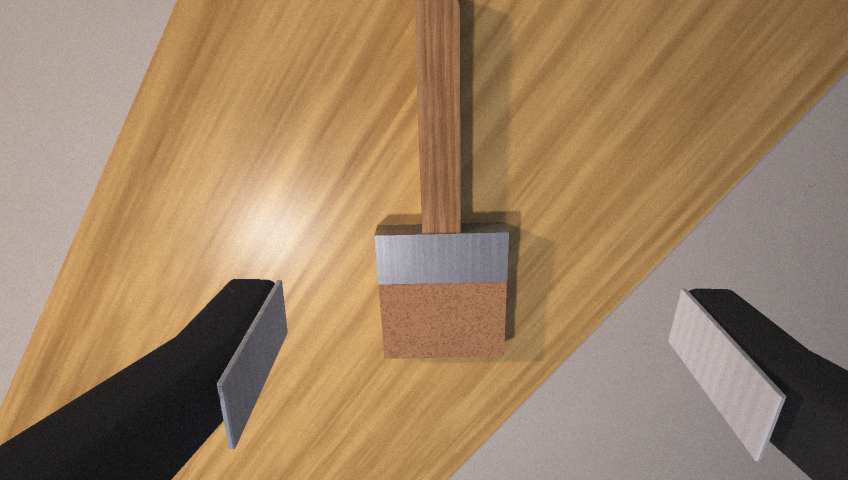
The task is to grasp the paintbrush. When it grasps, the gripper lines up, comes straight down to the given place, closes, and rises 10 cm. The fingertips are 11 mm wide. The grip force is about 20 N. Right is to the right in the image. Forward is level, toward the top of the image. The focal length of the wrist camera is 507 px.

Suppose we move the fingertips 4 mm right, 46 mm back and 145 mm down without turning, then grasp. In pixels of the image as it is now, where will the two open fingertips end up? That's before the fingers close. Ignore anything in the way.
[383, 232] and [532, 235]

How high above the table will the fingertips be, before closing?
5 mm

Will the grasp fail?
Yes

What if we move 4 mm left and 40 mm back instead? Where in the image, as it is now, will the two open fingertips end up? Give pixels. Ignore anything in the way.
[285, 466] and [616, 473]

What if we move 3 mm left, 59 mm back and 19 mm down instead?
[317, 460] and [588, 466]

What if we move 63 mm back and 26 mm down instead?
[334, 449] and [588, 455]

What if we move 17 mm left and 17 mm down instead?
[227, 264] and [559, 271]

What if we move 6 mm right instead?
[316, 307] and [705, 315]

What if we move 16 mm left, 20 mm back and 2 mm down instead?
[221, 387] and [572, 395]

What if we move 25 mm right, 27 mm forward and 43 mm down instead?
[423, 115] and [722, 121]
